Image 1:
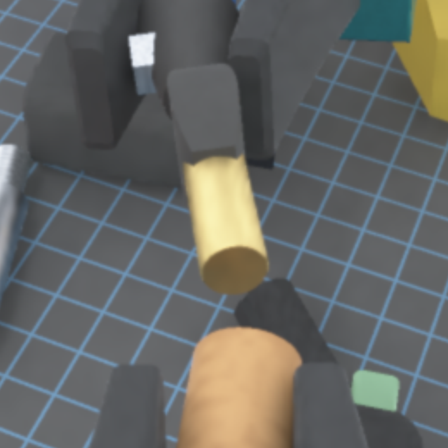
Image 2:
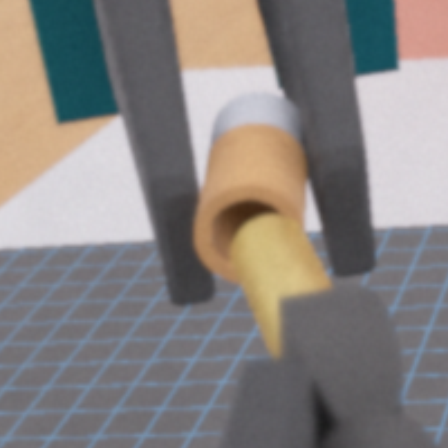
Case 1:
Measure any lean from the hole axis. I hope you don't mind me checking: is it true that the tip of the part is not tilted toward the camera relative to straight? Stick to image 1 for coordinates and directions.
No
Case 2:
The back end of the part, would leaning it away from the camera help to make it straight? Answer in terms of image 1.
No
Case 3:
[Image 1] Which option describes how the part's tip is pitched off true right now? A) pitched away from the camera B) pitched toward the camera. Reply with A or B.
B
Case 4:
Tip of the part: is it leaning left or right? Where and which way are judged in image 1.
Right.
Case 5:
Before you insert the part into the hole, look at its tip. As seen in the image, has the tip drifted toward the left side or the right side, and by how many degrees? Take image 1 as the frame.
The right side, 14 degrees
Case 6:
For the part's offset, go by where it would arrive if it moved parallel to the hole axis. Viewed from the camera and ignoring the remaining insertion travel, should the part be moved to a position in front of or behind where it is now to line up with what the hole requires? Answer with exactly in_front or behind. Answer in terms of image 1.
behind
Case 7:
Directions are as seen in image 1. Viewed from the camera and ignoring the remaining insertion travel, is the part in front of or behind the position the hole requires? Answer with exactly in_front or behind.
in_front
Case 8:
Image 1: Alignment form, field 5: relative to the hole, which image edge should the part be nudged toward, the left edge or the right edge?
Right edge
